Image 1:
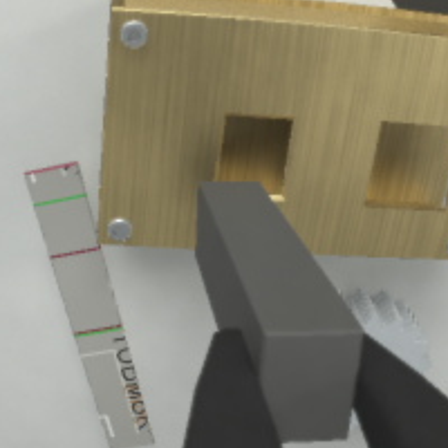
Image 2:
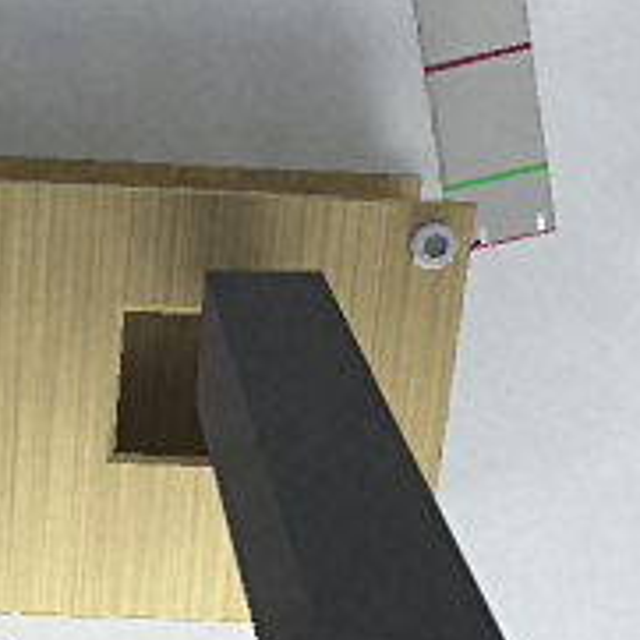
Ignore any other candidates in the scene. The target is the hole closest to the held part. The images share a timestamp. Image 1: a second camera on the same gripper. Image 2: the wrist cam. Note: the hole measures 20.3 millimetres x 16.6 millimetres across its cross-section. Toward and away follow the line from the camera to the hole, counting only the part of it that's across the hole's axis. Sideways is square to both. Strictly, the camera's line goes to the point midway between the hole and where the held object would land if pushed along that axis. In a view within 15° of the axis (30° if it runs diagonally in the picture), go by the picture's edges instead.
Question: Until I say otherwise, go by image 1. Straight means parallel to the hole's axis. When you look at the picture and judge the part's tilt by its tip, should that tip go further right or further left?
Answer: The tip should go further right.
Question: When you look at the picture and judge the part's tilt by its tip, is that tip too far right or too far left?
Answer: The tip is too far left.
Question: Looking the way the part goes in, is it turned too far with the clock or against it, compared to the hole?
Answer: Against it
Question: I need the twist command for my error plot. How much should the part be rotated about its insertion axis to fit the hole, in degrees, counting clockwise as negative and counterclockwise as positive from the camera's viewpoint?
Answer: -3.0°
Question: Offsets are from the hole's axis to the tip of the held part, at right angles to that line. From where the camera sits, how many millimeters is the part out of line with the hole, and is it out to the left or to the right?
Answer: 10.8 mm, to the left
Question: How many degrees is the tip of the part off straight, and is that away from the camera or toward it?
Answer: 10.8°, away from the camera
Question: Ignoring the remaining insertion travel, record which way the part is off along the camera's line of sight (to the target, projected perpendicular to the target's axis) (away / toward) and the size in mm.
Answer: Away, 7.0 mm
